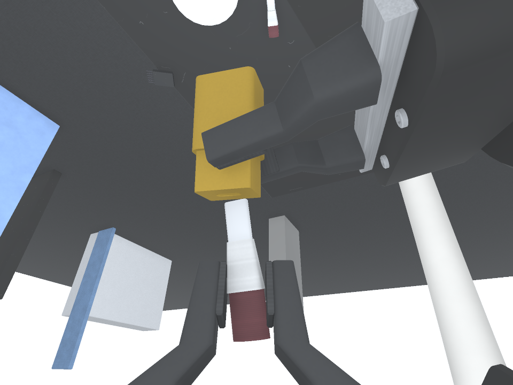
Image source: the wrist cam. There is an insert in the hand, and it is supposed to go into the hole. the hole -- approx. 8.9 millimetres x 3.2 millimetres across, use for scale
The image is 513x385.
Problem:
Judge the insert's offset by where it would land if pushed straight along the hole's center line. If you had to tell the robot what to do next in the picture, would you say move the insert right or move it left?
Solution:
I'd say move it left.

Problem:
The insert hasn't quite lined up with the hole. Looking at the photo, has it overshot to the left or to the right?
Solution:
It has overshot to the right.

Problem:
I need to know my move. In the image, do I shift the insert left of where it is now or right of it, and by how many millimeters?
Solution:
Left of it, 2.5 mm

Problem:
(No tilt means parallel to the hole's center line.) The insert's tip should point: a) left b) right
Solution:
b

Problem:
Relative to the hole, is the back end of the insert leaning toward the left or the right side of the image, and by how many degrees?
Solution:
Toward the right side, 7 degrees

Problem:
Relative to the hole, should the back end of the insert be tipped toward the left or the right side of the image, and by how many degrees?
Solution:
Toward the left side, 7 degrees
